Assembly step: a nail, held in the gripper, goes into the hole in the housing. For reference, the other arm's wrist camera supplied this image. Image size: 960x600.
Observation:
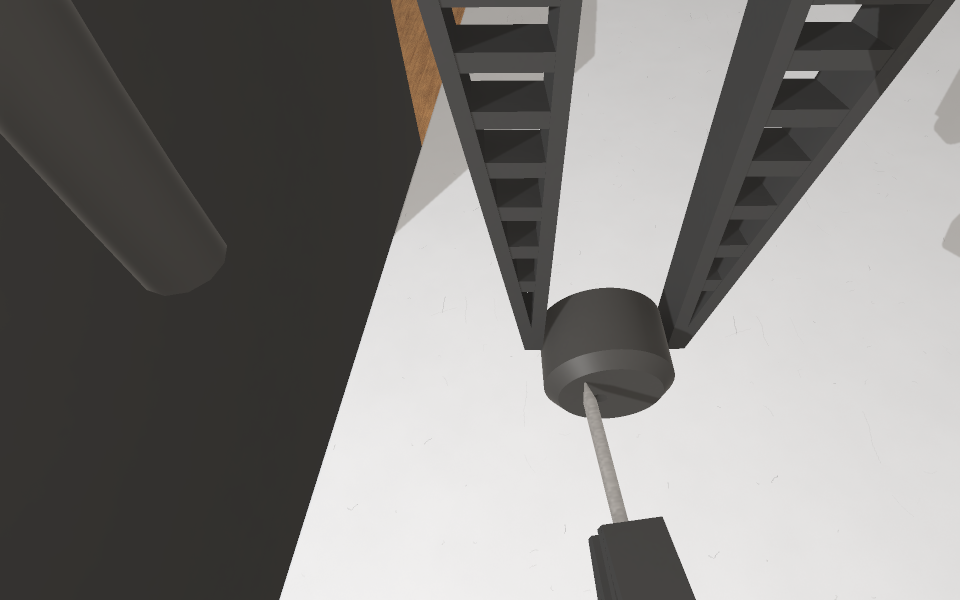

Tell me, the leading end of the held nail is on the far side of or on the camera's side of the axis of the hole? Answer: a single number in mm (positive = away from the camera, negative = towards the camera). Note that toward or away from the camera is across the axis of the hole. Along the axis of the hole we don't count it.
-6.8
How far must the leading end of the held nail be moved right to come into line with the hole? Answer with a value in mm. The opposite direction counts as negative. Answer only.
2.1
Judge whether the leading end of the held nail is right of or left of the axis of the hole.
Left
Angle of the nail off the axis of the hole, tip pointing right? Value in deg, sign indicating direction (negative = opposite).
-6
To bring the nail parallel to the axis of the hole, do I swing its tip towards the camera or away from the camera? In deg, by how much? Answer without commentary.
Away, 6°
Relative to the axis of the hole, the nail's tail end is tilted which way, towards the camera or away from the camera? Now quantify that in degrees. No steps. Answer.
Away, 6°
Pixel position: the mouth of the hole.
(599, 398)
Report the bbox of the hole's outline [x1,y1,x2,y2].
[590, 394, 607, 402]
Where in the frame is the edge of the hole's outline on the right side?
(607, 397)
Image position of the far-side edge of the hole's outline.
(599, 402)
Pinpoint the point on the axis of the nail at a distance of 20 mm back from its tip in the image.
(614, 498)
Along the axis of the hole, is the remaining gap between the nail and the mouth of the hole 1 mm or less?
Yes
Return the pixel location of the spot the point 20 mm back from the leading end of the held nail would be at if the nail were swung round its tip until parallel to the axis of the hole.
(600, 496)
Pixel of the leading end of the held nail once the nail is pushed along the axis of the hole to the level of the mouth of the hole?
(585, 382)
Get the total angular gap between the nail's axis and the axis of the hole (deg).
9°
